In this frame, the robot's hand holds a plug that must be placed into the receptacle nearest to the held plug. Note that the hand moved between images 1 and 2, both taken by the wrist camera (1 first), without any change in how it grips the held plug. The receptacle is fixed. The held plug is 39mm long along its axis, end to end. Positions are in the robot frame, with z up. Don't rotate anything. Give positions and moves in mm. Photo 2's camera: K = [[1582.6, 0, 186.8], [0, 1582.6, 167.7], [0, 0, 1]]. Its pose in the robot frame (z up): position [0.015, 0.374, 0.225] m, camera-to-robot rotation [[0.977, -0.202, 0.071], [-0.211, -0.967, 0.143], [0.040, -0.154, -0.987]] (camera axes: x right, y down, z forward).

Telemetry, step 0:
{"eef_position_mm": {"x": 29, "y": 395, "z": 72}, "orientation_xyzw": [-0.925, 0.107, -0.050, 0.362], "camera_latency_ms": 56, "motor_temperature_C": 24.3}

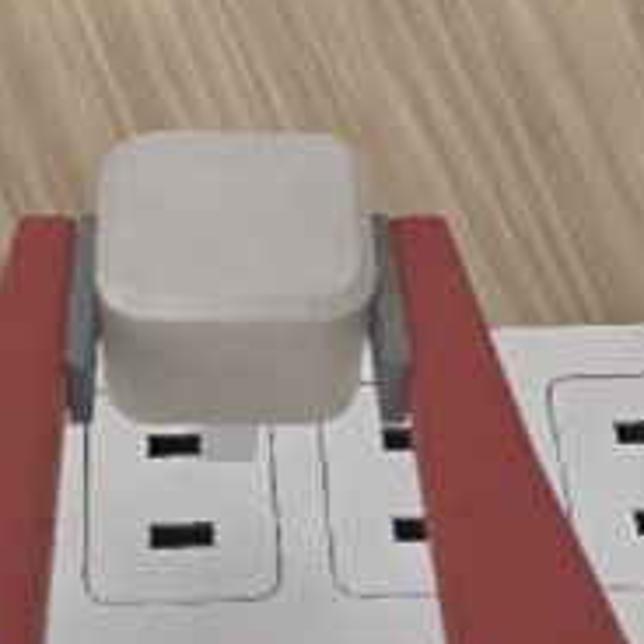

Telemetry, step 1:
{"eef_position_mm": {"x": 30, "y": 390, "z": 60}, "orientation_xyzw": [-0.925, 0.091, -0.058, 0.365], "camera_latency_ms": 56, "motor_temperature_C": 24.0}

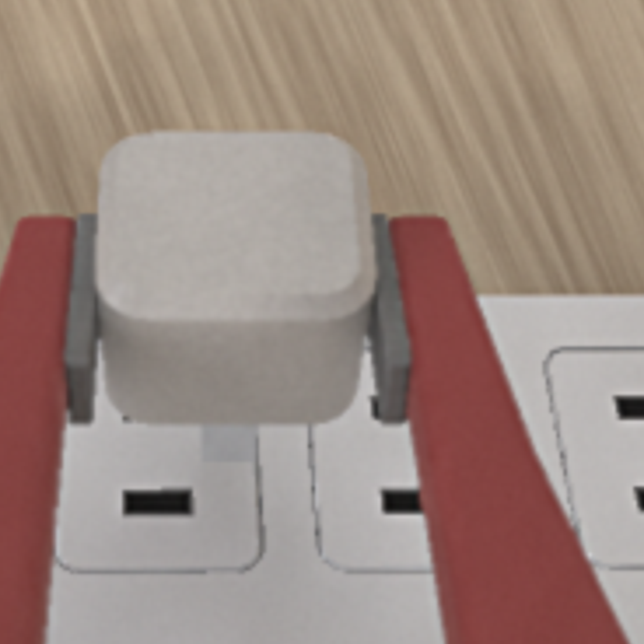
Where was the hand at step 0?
{"x": 29, "y": 395, "z": 72}
